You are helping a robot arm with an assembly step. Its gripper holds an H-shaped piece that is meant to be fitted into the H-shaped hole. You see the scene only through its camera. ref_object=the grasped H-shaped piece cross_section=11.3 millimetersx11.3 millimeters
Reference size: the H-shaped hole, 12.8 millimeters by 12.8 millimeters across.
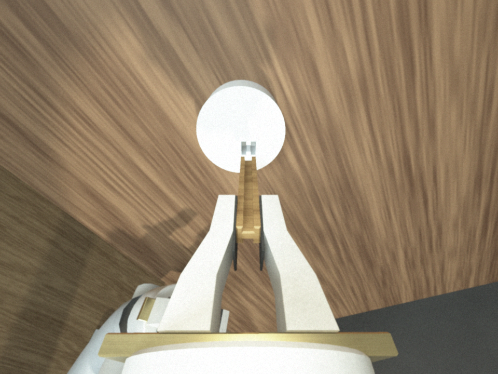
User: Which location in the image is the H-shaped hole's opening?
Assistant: [248, 148]
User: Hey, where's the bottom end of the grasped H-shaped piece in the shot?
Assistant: [248, 162]
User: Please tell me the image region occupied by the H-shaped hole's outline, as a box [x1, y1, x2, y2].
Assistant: [240, 141, 256, 155]
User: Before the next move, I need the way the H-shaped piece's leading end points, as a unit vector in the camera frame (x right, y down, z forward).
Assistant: [0.00, -0.57, 0.82]
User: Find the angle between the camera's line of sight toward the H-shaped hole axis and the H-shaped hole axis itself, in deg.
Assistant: 24°
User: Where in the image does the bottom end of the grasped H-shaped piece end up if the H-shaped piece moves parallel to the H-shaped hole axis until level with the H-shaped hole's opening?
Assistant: [248, 148]
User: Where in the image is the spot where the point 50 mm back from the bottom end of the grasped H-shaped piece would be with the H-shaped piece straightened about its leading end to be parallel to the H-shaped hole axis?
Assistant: [248, 205]
